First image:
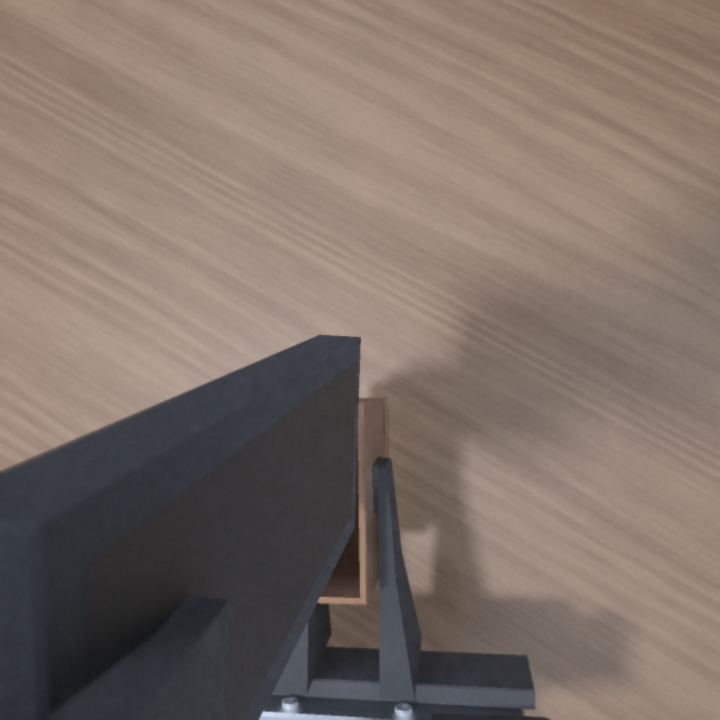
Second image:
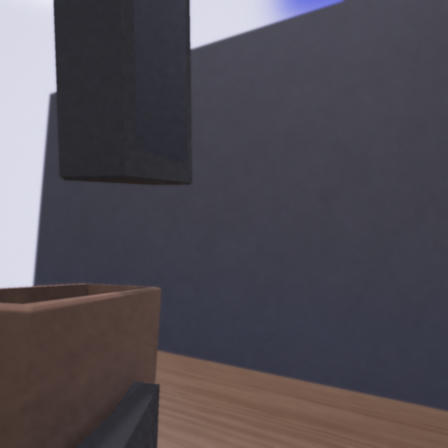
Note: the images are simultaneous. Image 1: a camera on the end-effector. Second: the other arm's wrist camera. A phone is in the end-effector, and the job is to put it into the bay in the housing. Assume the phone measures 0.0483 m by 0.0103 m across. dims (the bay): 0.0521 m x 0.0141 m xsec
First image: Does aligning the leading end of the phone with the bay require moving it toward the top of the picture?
no

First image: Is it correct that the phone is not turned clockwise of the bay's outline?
No

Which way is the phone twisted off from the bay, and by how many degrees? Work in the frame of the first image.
Clockwise, 4.8°

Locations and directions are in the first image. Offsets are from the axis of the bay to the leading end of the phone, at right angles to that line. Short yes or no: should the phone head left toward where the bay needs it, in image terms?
Yes

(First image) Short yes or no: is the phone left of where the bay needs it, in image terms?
No

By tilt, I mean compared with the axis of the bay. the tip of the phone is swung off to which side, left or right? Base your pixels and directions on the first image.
right

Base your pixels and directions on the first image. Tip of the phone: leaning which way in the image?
Right

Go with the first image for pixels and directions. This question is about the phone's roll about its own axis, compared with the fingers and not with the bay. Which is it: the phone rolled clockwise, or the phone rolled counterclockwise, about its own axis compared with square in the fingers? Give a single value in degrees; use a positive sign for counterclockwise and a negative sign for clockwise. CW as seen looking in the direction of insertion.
1.1

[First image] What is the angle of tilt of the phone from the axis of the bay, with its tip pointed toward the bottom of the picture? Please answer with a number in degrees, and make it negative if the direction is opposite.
-11.6

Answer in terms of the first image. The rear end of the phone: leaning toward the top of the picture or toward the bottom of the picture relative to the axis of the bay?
down
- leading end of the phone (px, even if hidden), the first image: (337, 432)
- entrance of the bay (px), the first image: (334, 502)
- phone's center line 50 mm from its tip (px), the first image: (275, 502)
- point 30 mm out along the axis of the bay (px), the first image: (310, 521)
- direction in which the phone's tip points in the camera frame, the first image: [0.19, -0.14, 0.97]
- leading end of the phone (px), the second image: (144, 183)
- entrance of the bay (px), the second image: (68, 289)
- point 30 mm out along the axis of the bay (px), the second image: (85, 100)
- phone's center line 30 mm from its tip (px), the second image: (140, 33)
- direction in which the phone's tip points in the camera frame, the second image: [0.01, 1.00, 0.08]
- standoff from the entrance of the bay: 21 mm
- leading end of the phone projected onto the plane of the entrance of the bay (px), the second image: (136, 287)
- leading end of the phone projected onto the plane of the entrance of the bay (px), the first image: (351, 428)

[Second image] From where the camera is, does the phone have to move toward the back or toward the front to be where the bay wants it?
front

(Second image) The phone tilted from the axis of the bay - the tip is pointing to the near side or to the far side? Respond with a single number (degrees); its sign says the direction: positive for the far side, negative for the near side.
10.3

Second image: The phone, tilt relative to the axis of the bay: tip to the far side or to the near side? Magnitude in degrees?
far side, 10.3 degrees
